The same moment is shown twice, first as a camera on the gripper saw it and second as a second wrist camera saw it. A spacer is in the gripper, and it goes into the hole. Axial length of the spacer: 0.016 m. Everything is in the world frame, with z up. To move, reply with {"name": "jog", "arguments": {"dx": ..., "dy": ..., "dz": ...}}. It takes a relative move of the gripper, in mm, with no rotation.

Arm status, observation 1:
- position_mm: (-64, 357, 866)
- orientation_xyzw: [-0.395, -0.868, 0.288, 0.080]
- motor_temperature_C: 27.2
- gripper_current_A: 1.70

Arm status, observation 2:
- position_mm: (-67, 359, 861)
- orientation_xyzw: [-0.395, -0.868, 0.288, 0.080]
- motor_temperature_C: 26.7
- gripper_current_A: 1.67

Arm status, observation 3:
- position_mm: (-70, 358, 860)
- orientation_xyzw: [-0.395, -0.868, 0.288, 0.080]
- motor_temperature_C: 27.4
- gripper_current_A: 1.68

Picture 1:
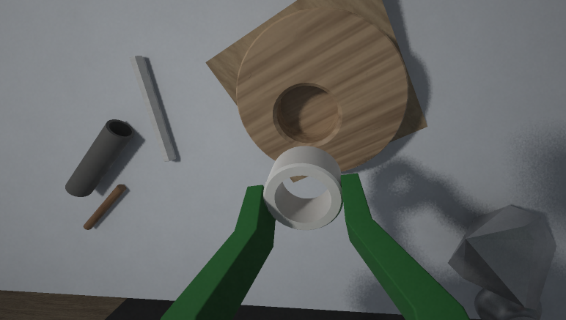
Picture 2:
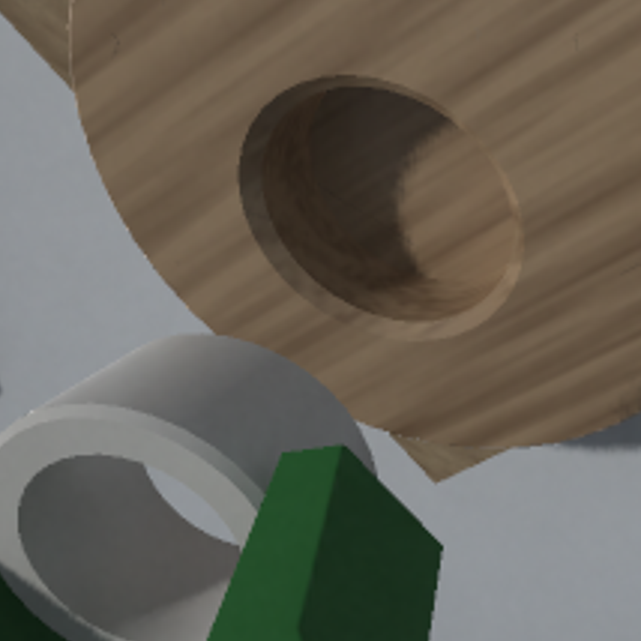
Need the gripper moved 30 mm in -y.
{"name": "jog", "arguments": {"dx": 0, "dy": -30, "dz": 0}}

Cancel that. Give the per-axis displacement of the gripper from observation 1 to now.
(-6, 1, -6)
